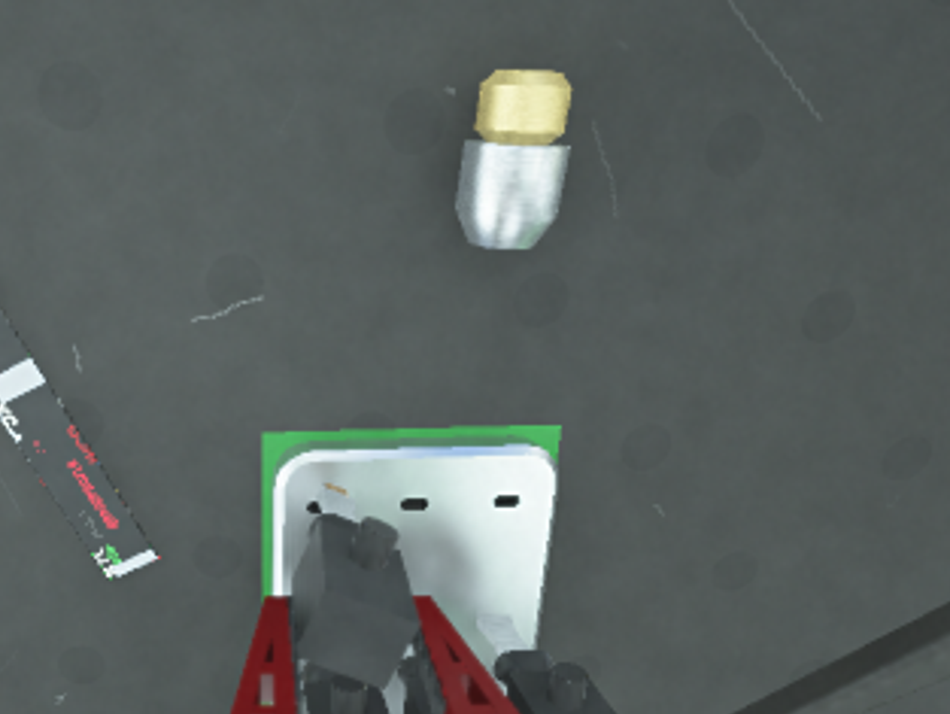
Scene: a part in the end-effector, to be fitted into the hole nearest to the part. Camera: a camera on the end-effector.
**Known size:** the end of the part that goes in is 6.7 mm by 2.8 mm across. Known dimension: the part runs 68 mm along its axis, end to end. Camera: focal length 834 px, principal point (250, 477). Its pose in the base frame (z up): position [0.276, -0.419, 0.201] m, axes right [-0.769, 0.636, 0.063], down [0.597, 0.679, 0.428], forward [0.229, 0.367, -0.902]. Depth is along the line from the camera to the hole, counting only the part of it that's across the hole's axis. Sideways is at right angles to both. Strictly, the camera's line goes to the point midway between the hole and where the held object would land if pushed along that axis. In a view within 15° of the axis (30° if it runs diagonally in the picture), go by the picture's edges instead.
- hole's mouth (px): (321, 507)
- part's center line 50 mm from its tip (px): (348, 588)
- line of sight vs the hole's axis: 25°
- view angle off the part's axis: 22°
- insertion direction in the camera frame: [-0.06, -0.36, 0.93]
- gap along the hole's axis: 6 mm
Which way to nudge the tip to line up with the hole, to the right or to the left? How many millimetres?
left, 5 mm
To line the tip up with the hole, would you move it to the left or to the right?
left
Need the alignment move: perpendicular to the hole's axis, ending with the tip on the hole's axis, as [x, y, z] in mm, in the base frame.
[6.2, 3.6, 0.5]
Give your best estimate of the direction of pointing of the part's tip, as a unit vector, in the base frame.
[-0.04, 0.12, -0.99]
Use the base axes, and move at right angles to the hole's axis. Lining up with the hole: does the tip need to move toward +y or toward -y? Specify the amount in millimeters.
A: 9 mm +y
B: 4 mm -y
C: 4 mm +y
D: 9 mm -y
C
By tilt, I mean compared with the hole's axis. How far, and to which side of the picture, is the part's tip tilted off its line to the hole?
6° to the right
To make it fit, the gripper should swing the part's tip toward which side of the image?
Left
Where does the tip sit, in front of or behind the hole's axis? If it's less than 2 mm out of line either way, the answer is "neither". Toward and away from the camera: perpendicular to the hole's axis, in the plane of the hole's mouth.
in front
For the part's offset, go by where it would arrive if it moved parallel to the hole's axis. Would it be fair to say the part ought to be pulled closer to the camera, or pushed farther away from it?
pushed
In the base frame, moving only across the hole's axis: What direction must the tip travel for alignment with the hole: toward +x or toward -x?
+x
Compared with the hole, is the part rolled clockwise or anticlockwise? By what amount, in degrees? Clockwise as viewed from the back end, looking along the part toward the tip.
Unclear from this view: probably between 47° clockwise and 17° clockwise. I'd look again from closer, or from another side.
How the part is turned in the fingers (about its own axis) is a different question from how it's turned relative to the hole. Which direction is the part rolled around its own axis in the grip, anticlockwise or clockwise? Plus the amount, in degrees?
Can't tell exactly from this view: probably between 35° clockwise and 4° clockwise. I'd look again from closer, or from another side.
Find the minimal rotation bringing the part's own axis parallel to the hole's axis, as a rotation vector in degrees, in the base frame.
[-4, -5, 0]
